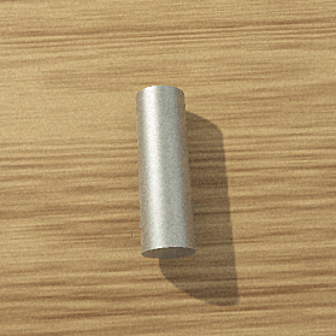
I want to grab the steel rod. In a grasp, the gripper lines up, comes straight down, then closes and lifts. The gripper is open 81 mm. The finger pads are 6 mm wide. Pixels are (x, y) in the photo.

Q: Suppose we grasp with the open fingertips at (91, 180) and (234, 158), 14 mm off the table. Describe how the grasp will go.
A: It's held firmly, and lifts cleanly.
